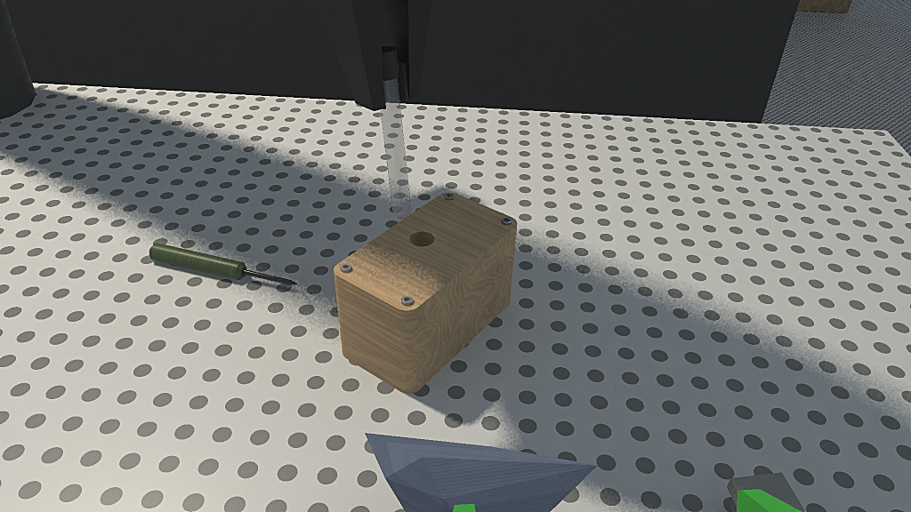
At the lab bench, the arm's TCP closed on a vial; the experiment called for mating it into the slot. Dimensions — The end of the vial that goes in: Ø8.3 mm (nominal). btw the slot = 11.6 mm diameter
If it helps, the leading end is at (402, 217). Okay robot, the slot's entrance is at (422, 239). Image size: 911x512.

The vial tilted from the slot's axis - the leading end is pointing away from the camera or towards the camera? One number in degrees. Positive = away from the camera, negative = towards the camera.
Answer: -6
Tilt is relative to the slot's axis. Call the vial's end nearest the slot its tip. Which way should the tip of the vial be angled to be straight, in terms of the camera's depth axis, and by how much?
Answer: Away from the camera, 6°
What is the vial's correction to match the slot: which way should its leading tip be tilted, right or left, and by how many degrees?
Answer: Left, 5 degrees
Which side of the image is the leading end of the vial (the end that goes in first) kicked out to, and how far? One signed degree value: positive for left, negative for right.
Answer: -5°
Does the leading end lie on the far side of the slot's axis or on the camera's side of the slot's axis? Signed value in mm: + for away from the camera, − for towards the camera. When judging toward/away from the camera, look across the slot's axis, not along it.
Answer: -4.2
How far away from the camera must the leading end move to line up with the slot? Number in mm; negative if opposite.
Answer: 4.2
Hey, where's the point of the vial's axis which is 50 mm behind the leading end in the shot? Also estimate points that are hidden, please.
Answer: (390, 108)
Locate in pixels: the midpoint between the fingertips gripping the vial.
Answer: (387, 102)
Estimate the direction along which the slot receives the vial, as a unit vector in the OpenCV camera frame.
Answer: [-0.03, 0.80, 0.60]
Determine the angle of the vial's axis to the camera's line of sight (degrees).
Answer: 62 degrees
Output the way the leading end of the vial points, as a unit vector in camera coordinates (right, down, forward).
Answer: [0.06, 0.86, 0.51]
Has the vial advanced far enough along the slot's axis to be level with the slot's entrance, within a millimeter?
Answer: no
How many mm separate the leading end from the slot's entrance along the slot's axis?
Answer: 14.9 mm
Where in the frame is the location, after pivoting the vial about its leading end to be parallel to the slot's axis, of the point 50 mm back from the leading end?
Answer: (400, 113)
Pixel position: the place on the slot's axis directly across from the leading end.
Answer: (421, 211)
